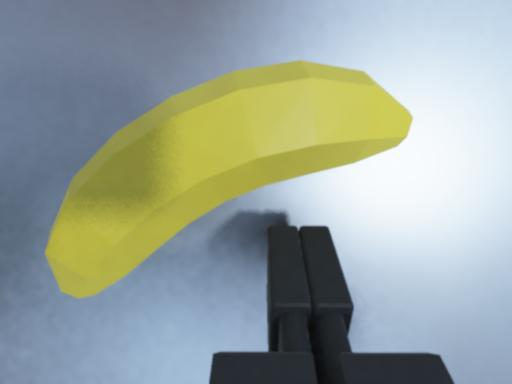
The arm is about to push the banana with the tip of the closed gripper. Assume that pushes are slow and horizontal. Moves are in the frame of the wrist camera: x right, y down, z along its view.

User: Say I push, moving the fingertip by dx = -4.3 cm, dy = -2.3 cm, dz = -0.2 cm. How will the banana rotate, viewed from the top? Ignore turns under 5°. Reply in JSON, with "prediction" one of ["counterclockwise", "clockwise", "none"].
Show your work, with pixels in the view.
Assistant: The push goes from [295, 263] to [137, 178].
In the view, it goes mostly left.
The center of mass is at [206, 164].
The push's line passes below the center of mass.
Pushing left, below the center of mass, turns it clockwise.
Answer: {"prediction": "clockwise"}

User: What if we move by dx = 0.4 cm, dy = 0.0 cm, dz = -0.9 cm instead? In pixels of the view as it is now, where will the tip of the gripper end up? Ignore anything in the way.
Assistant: [315, 270]

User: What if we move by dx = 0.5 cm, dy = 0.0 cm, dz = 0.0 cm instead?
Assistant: [314, 263]

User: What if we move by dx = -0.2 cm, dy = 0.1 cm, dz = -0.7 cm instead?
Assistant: [289, 274]

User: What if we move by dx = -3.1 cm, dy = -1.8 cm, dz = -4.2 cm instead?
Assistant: [116, 206]
